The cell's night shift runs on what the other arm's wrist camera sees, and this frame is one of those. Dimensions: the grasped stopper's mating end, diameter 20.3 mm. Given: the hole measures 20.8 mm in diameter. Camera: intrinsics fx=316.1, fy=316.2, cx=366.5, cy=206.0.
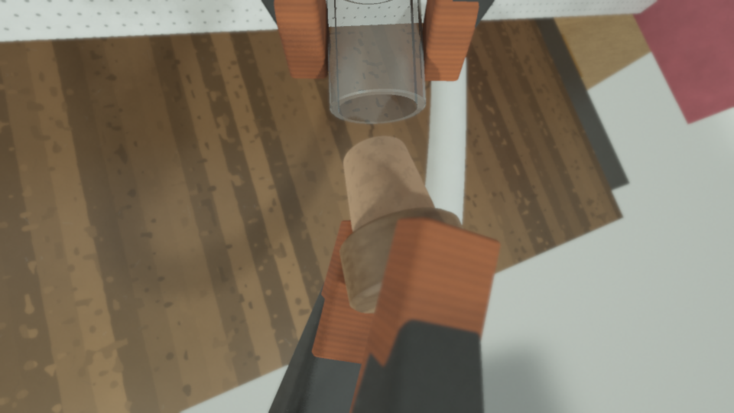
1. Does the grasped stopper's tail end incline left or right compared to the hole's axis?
right
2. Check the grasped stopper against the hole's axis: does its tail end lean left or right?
right
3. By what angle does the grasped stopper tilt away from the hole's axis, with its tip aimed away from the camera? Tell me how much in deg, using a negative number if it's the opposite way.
26
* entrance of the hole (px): (377, 109)
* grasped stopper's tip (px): (375, 158)
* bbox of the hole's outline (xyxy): [338, 94, 417, 122]
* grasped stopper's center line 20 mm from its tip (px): (394, 224)
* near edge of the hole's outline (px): (377, 94)
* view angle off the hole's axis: 71°
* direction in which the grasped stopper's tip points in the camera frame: [-0.22, -0.85, 0.48]
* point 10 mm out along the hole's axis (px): (379, 147)
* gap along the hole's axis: 12 mm
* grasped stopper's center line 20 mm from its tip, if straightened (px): (378, 233)
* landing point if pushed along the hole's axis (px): (373, 113)
